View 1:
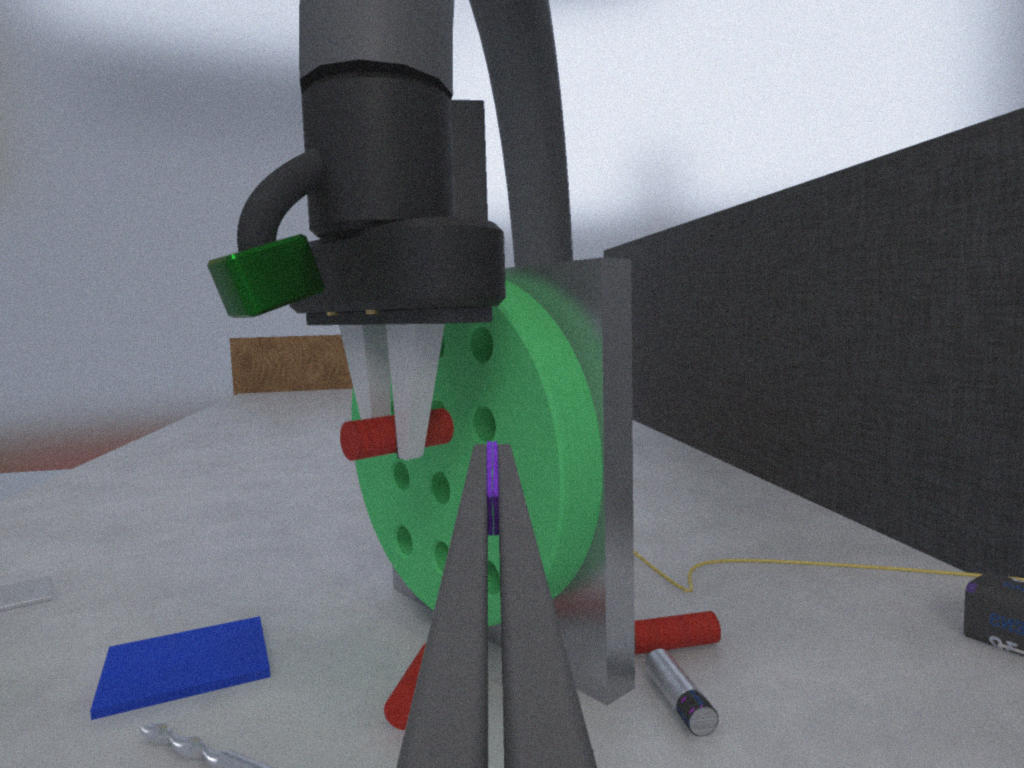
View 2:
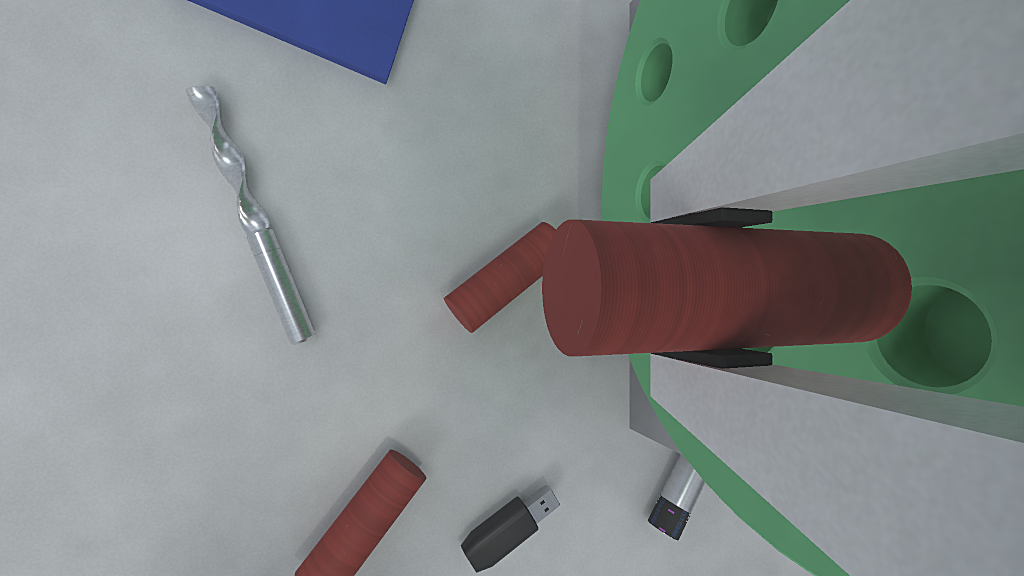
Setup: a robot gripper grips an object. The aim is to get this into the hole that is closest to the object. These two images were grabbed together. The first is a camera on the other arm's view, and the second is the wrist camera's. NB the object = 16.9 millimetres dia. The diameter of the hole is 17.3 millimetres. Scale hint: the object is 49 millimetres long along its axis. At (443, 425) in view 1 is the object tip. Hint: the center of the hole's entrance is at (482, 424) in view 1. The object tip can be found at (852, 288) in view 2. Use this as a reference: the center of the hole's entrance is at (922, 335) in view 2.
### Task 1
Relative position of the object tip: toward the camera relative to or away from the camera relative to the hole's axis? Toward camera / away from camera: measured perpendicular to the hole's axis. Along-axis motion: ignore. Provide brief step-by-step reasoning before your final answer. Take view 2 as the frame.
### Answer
View 2: tip at (852, 288), hole at (922, 335)
View 1: tip at (443, 425), hole at (482, 424)
Let g be the gap along the axis, d the offset away from view 2's camera, and s the offset downward in view 2
s ≈ -8.0 mm
In view 2 it looks 7.5 mm out along the axis: 0.52 g + 0.85 d + 0.06 s = 7.5
In view 1 it looks 18.4 mm out along the axis: 0.79 g + 0.08 d - 0.61 s = 18.4
Solving: g = 17.2 mm, d = -1.2 mm
Answer: toward

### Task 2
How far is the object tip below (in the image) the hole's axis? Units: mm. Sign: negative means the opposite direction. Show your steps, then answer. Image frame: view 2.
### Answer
Tip at (852, 288), hole at (922, 335)
Gap along the axis ≈ 17.3 mm
Pushed straight in, it lands at (927, 288)
Its miss has a component of 47.9 px up in the image
Scale that way ≈ 5.96 px/mm
Offset = 47.9 / 5.96 = 8.0 mm
Answer: -8.0

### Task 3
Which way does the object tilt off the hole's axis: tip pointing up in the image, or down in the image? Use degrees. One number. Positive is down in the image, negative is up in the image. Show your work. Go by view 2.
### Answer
Tip at (852, 288)
30 mm back along its center line: (693, 288)
If it were straight, that would be at (693, 288)
The difference has a component of 0.0 px up in the image
At about 7.31 px/mm, that's 0.0 / 7.31 = 0.0 mm
Its back end leans asin(0.0 / 30) = 0° that way
Answer: 0

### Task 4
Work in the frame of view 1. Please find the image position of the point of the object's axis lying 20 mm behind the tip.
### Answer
(407, 431)

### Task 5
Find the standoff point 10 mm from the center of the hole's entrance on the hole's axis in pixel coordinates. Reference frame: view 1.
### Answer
(465, 427)

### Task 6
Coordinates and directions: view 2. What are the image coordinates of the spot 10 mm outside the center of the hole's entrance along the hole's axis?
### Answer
(880, 337)

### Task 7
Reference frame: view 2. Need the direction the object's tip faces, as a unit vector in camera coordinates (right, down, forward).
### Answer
[0.95, 0.00, 0.32]

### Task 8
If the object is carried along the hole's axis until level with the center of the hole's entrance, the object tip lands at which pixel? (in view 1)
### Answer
(471, 421)

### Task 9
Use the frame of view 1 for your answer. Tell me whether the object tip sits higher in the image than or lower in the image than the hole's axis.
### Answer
higher

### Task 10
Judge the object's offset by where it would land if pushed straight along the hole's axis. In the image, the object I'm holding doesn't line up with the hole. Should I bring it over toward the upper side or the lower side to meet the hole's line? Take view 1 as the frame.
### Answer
lower
